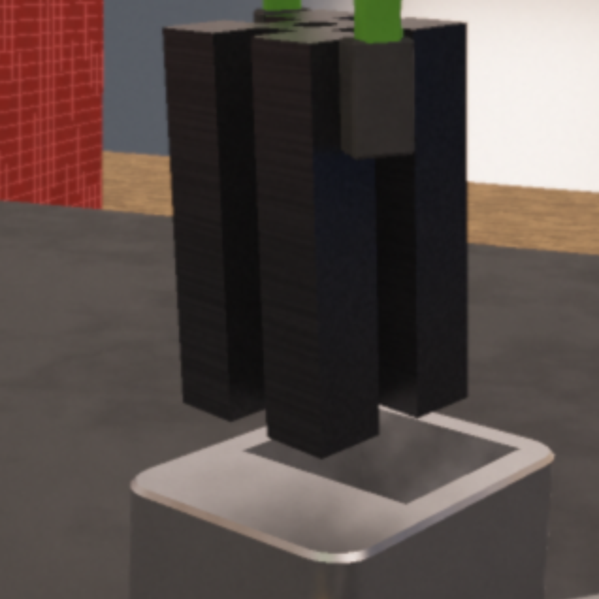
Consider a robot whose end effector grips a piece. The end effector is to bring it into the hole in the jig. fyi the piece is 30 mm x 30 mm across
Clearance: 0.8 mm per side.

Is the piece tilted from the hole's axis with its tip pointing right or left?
right

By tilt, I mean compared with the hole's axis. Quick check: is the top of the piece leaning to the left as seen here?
Yes.

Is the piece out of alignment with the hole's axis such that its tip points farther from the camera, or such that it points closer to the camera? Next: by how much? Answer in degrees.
4° farther

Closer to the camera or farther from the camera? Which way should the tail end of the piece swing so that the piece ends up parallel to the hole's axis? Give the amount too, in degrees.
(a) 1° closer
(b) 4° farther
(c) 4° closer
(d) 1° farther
b

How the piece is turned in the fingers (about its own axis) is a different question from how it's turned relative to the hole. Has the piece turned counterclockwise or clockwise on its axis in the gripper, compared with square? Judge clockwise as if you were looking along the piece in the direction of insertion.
counterclockwise

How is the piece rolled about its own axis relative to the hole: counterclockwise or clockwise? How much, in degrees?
8° clockwise

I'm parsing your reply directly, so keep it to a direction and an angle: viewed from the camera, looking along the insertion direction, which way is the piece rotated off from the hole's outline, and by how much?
clockwise 8°

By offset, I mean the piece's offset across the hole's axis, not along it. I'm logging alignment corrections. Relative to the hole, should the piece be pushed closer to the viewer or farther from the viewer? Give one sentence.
It should be pushed farther from the viewer.

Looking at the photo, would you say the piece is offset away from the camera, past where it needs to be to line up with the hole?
No
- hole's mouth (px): (383, 449)
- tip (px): (325, 400)
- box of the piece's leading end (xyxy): [182, 351, 468, 459]
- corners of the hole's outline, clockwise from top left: (241, 450), (364, 404), (520, 448), (406, 504)
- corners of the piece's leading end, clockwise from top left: (182, 402), (329, 351), (468, 397), (321, 459)
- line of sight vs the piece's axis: 68°
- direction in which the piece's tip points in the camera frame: [0.02, 0.97, 0.24]
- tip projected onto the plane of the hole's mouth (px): (322, 473)
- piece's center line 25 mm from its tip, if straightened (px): (332, 235)
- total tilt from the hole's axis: 5°
